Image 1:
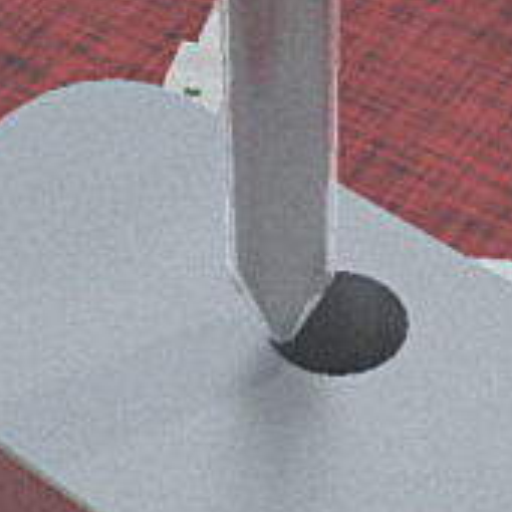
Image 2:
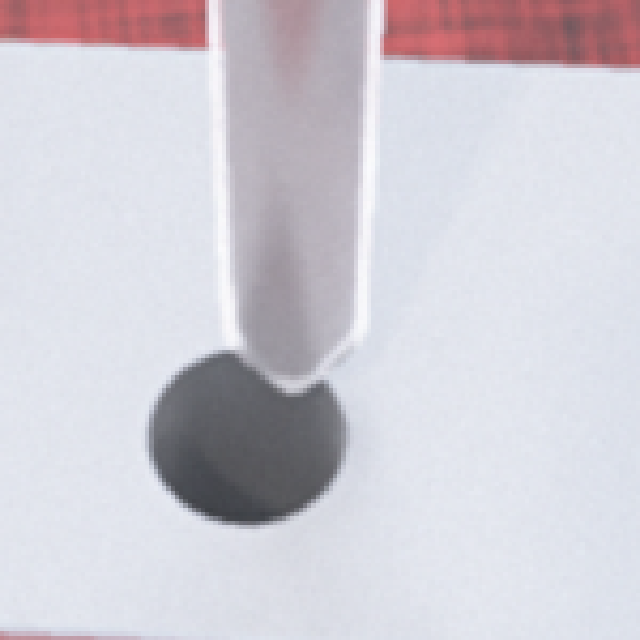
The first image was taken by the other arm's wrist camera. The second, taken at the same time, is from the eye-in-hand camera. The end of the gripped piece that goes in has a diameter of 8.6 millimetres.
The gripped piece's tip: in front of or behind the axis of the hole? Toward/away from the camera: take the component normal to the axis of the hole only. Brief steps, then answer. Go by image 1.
Image 1: leading end at [281, 333], hole at [336, 322]
Image 2: leading end at [293, 377], hole at [247, 435]
Let g be the gap along the axis, d the offset away from image 1's camera, and s the offset to the right in image 1
s ≈ -4.6 mm
In image 1 it looks -1.0 mm out along the axis: 0.69 g + 0.73 d + 0.01 s = -1.0
In image 2 it looks 3.5 mm out along the axis: 0.46 g - 0.73 d - 0.51 s = 3.5
Solving: g = 0.2 mm, d = -1.5 mm
Final answer: In front
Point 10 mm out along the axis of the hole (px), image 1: [338, 237]
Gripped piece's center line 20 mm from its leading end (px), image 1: [280, 155]
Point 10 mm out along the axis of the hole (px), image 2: [245, 356]
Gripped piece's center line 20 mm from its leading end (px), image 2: [294, 204]
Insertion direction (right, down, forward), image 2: [0.00, 0.40, 0.92]
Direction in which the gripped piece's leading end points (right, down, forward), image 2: [0.00, 0.40, 0.92]
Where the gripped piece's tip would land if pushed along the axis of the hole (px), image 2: [293, 378]
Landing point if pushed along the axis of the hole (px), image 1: [281, 334]
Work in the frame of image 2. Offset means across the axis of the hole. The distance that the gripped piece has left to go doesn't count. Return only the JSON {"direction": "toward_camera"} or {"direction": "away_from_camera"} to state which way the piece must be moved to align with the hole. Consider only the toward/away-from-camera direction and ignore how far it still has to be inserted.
{"direction": "toward_camera"}
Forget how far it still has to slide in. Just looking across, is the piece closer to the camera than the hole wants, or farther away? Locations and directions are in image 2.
farther away
